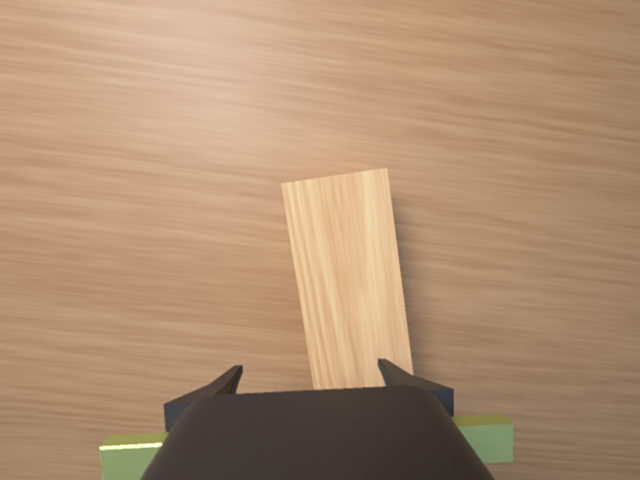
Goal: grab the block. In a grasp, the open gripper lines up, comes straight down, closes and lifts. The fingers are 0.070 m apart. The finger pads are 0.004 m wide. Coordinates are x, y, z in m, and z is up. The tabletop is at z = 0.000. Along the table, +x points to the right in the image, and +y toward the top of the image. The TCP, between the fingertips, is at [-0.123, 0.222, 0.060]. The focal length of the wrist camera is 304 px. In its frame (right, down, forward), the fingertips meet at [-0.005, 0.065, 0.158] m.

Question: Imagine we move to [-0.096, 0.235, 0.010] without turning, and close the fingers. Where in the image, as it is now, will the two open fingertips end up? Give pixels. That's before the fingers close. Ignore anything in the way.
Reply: [297, 311] and [399, 307]

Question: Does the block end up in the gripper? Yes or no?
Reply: Yes
